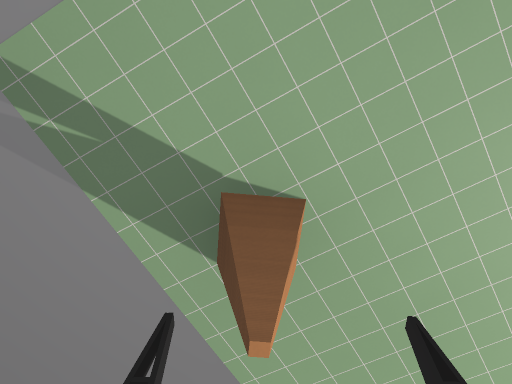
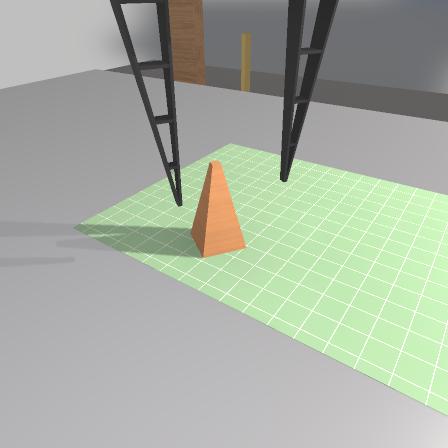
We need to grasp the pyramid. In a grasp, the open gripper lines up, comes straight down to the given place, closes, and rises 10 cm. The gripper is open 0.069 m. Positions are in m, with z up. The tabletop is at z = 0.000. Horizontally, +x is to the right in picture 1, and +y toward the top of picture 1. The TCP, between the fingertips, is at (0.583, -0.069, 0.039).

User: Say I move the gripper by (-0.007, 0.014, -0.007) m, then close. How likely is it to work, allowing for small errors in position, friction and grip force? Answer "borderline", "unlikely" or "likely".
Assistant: borderline

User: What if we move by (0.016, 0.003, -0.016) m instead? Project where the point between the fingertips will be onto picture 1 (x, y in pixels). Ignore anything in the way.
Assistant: (336, 280)
